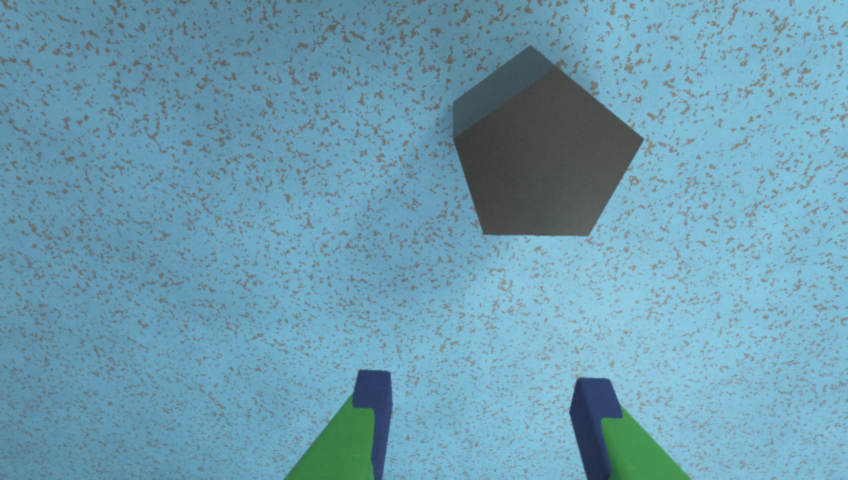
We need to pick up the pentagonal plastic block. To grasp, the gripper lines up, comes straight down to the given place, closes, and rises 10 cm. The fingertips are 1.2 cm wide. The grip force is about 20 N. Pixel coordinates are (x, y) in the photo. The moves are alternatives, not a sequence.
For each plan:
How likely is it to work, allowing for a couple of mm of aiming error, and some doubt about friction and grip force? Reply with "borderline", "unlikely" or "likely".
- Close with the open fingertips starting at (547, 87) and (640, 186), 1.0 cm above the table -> unlikely
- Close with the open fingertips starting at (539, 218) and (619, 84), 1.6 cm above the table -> likely
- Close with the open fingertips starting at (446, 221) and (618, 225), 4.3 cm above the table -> borderline
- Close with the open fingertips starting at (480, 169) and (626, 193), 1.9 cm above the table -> unlikely
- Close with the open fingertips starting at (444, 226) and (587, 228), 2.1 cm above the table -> unlikely
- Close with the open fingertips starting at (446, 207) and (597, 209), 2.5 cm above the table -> likely
